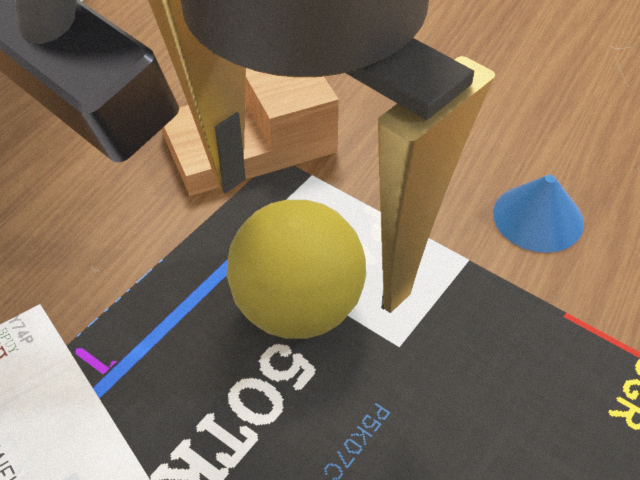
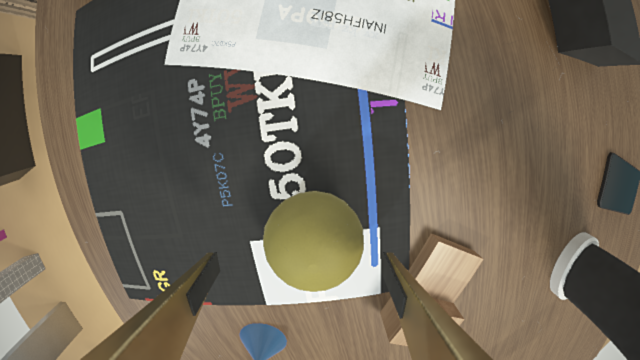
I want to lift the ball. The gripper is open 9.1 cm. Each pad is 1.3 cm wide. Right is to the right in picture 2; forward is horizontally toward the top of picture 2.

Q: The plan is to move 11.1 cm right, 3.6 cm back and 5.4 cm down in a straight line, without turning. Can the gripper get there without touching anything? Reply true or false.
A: false
